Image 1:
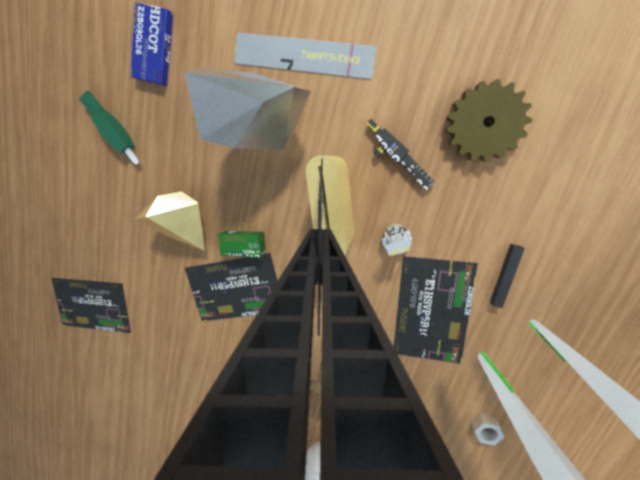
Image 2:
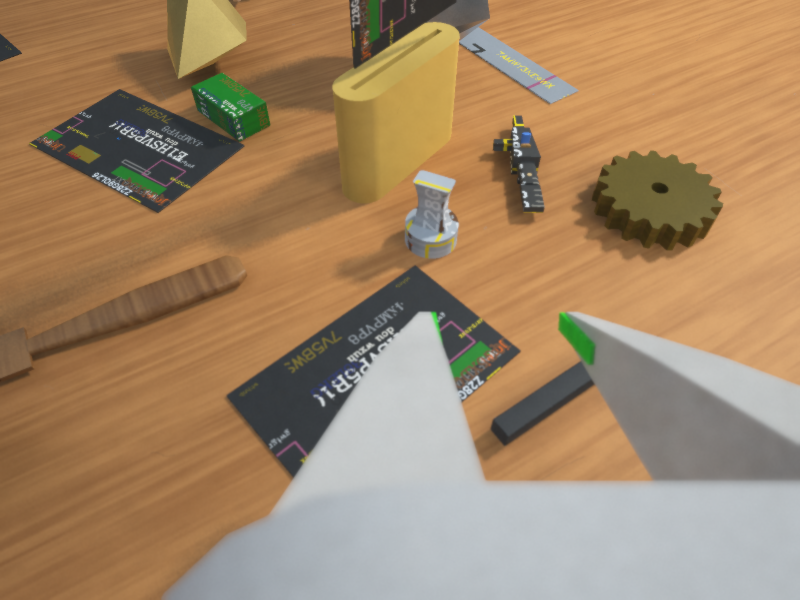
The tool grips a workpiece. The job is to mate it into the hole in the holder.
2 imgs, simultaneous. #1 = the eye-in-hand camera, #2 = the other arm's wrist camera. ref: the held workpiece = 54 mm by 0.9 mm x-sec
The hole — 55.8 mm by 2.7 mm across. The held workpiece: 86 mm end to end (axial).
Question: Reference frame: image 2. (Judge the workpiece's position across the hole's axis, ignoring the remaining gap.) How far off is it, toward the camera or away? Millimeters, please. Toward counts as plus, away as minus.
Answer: -5 mm

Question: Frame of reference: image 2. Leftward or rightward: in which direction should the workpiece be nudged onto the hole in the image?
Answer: Leftward

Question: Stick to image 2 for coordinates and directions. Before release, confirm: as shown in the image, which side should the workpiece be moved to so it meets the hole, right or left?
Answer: Left

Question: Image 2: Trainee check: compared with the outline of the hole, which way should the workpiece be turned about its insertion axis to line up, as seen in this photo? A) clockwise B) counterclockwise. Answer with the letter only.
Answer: B

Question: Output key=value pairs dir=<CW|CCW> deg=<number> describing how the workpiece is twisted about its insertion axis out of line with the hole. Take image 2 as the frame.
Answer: dir=CW deg=9

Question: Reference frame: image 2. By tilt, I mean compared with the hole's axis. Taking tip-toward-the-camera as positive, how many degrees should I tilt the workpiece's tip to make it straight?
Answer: 14 degrees

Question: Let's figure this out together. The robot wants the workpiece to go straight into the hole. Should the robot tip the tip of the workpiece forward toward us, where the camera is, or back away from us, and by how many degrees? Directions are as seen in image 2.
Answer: Forward toward us, 14 degrees.
